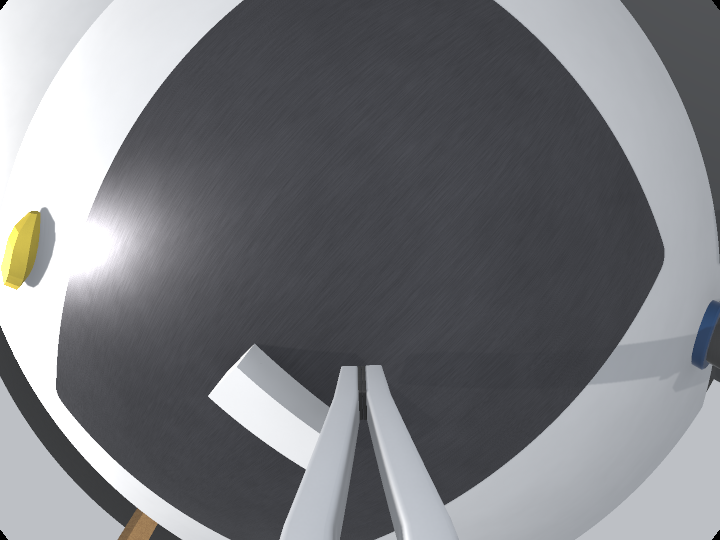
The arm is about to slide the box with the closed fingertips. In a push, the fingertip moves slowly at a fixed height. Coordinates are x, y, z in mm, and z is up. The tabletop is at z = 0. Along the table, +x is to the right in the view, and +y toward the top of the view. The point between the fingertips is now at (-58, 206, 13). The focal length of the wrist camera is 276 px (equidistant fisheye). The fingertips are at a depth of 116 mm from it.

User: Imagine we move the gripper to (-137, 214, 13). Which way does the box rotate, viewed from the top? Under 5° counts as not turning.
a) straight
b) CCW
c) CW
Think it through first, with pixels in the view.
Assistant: The push goes from (361, 380) to (197, 355).
In the view, it goes mostly left.
The center of mass is at (280, 411).
The push's line passes above the center of mass.
Pushing left, above the center of mass, turns it counterclockwise.
Answer: b
